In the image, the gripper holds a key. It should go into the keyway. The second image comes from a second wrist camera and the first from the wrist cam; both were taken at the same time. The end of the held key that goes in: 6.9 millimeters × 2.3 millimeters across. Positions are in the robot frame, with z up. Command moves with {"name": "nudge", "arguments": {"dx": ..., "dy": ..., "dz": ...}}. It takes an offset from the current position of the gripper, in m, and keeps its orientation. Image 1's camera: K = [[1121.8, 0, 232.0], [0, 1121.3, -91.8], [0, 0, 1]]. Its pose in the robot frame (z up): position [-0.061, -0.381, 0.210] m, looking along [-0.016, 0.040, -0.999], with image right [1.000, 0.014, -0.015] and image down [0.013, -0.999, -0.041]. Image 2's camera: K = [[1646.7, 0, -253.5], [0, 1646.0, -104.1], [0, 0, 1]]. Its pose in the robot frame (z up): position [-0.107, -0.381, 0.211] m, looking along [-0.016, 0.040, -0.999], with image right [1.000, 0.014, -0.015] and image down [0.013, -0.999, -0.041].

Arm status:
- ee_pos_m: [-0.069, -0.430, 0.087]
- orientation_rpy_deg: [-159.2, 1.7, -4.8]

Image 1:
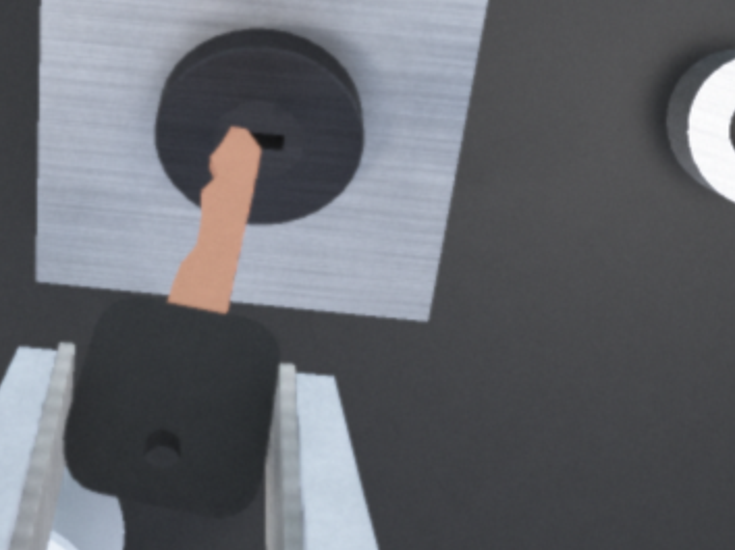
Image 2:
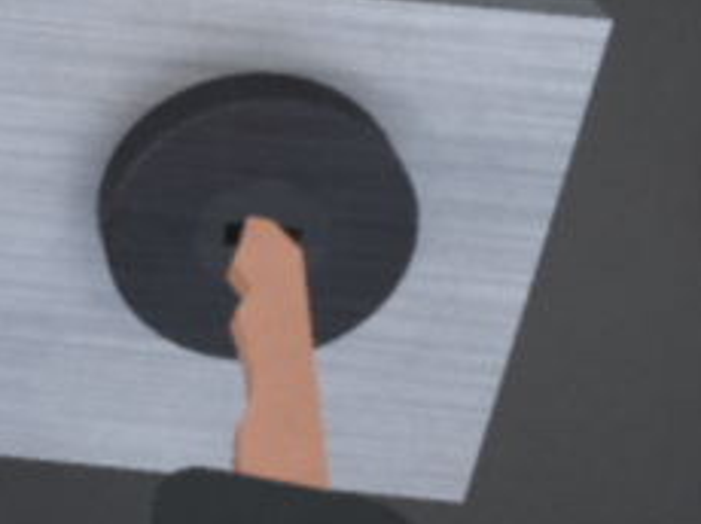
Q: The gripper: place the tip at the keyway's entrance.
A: {"name": "nudge", "arguments": {"dx": 0.003, "dy": -0.002, "dz": -0.008}}
